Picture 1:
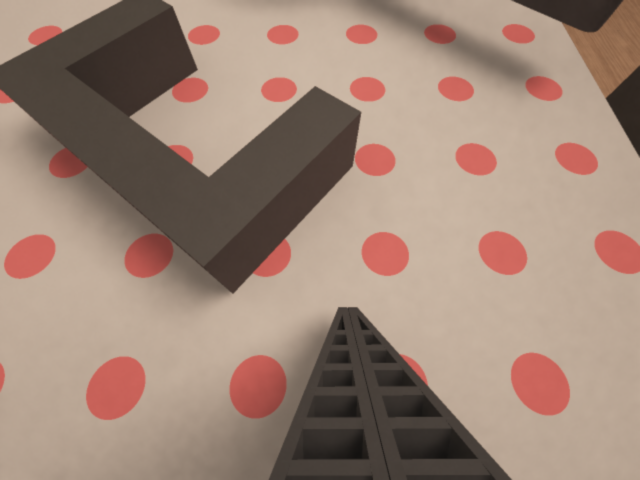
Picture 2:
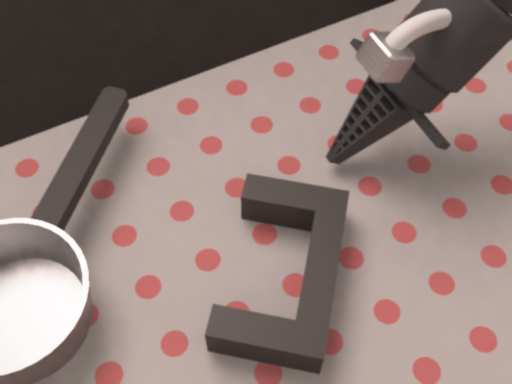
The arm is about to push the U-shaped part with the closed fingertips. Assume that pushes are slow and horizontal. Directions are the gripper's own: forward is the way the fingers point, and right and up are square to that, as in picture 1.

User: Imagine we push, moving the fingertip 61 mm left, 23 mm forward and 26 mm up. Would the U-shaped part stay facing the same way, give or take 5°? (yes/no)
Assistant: no

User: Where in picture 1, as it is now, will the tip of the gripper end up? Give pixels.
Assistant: (192, 237)

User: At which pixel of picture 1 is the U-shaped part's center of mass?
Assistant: (164, 137)

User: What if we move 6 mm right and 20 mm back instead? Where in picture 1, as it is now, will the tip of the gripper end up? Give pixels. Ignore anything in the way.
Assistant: (372, 362)

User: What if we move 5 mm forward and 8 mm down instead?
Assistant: (345, 335)
